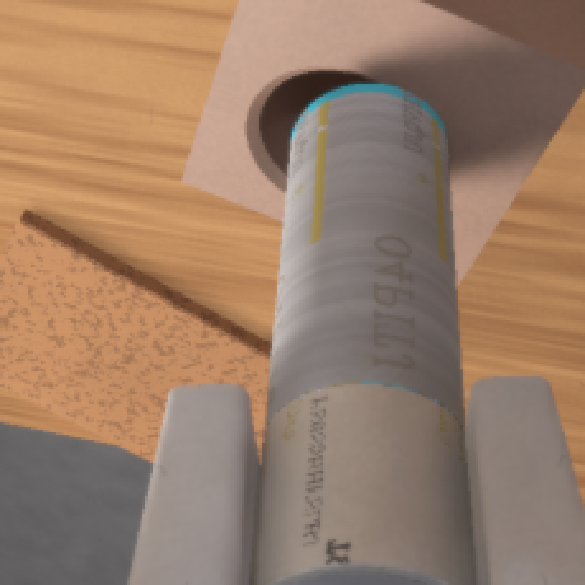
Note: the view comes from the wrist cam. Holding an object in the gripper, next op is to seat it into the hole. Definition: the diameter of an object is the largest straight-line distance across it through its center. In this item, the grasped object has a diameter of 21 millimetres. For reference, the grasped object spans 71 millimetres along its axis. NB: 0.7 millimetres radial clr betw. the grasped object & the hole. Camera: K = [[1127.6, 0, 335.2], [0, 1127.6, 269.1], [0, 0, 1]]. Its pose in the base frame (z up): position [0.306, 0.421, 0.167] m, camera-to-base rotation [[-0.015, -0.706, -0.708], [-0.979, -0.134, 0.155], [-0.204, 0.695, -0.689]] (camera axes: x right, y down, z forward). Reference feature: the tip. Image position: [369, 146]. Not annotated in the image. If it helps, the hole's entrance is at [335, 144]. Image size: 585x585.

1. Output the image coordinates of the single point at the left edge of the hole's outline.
[257, 119]

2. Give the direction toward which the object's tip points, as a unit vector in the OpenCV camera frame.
[0.03, -0.70, 0.71]

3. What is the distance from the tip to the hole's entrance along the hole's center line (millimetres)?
3.1

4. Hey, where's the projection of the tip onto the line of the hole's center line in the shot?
[330, 158]

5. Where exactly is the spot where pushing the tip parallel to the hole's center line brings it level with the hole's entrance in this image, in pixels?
[373, 132]

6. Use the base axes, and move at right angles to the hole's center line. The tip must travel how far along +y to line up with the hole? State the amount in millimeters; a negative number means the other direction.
5.4

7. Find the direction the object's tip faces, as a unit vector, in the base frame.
[-0.01, 0.17, -0.98]

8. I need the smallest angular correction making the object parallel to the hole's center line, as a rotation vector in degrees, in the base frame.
[-10, -1, 0]

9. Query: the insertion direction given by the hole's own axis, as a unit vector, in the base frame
[0.00, 0.00, -1.00]

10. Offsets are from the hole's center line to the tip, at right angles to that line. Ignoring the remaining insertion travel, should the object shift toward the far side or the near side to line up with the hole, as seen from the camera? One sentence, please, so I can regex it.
It should shift toward the far side.

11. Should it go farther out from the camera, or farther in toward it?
Farther out from the camera, 4.1 mm.

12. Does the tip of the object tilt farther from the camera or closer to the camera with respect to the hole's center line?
Farther

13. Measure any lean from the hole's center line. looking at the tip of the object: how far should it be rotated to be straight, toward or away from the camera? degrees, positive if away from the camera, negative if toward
-3°

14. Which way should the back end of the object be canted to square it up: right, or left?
It should be canted left.

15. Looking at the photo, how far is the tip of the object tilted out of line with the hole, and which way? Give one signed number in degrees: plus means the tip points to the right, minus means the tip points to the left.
-10°

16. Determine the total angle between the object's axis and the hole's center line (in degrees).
10
